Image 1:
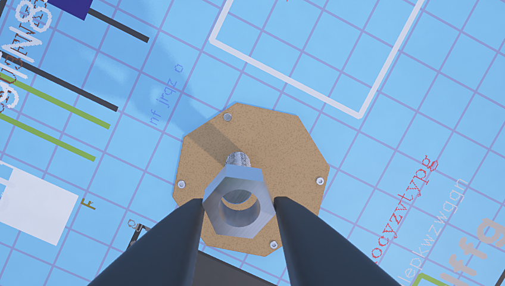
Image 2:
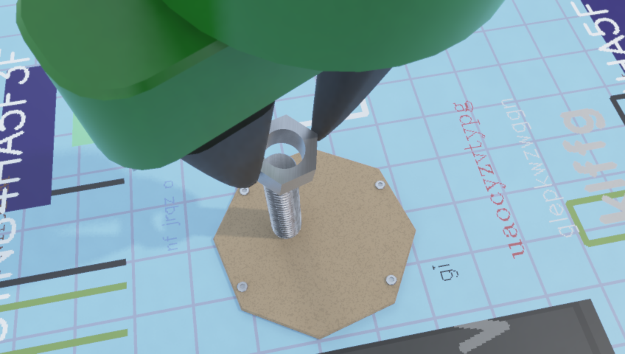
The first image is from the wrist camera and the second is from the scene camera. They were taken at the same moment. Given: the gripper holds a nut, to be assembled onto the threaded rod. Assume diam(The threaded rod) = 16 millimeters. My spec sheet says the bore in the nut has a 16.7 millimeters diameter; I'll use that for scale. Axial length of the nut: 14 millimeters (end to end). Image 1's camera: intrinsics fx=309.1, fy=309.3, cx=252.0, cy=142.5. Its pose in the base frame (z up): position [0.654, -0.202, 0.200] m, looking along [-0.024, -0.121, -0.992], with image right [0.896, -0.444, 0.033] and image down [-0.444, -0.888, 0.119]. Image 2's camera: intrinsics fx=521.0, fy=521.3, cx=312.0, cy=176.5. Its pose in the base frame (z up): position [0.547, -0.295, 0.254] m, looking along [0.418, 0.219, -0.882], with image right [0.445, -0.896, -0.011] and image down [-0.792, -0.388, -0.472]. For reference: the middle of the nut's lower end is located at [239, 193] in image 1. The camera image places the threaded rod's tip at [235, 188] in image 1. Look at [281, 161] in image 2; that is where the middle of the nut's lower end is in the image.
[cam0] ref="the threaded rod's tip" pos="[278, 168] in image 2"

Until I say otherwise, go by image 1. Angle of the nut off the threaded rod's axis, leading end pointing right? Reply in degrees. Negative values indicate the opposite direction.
-1
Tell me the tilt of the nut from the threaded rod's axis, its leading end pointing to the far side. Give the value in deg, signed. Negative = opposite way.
-10
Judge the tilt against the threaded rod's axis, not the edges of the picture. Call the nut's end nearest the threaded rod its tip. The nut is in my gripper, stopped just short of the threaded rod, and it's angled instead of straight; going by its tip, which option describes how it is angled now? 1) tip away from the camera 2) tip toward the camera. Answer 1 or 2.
2
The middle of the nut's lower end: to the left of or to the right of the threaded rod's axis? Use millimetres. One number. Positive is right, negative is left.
+2
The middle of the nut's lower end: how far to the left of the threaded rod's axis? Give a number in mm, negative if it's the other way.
-2
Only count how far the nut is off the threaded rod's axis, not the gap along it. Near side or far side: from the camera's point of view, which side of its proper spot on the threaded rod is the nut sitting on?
Far side
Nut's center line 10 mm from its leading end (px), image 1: [239, 204]
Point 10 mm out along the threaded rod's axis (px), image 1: [235, 194]
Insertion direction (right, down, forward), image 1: [-0.03, -0.12, 0.99]
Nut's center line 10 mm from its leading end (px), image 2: [283, 152]
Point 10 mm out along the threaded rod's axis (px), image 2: [276, 156]
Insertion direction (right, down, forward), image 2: [0.01, 0.47, 0.88]
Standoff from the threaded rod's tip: 5 mm
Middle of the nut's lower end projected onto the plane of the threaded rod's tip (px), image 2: [282, 167]
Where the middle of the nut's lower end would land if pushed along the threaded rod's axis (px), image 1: [239, 189]
